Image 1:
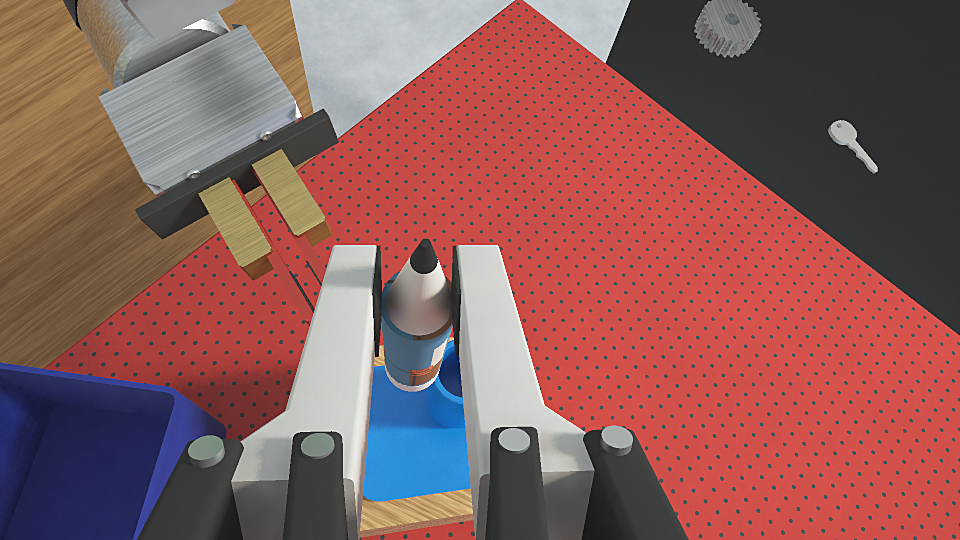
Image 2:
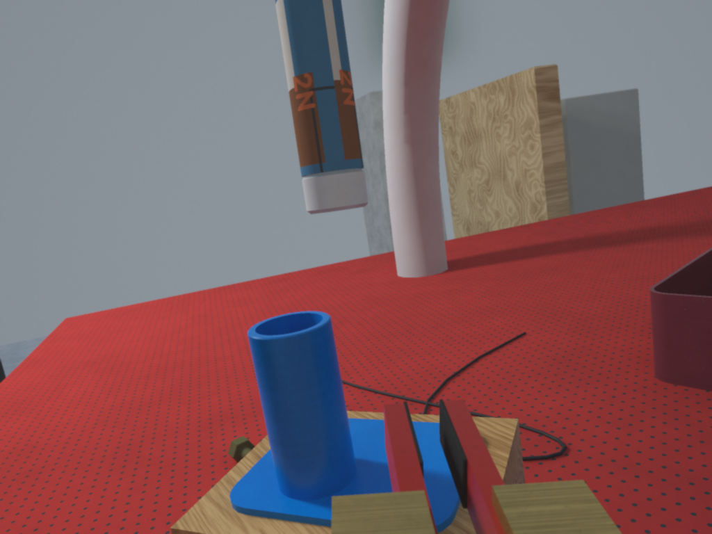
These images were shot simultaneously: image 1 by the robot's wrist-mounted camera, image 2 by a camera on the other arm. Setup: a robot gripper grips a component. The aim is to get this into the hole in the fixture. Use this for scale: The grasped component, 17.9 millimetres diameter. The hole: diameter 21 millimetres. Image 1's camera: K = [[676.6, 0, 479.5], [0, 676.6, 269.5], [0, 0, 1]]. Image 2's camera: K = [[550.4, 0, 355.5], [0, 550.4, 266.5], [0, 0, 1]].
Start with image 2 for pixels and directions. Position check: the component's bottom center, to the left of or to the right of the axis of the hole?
right
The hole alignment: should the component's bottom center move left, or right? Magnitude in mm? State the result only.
left, 20.0 mm
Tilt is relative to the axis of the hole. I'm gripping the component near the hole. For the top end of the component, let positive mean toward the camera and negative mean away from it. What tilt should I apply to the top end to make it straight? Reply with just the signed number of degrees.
3
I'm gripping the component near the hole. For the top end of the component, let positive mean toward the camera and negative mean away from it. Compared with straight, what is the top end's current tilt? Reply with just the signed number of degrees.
-3
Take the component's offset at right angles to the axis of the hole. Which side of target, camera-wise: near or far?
Near.
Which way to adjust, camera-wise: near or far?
Far.
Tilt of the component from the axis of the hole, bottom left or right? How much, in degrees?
left, 1°
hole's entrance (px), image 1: (465, 370)
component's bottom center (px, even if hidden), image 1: (412, 364)
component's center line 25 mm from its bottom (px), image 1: (414, 347)
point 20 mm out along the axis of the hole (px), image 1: (470, 355)
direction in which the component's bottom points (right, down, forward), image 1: [-0.12, 0.33, 0.94]
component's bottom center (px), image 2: (338, 210)
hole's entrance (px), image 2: (289, 323)
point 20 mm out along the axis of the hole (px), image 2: (277, 260)
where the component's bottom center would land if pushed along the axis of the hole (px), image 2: (355, 317)
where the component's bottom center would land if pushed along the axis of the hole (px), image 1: (412, 387)
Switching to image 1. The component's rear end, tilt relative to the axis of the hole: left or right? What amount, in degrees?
right, 1°
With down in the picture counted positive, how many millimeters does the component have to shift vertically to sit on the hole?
-7.1 mm
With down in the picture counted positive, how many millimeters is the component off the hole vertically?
7.1 mm
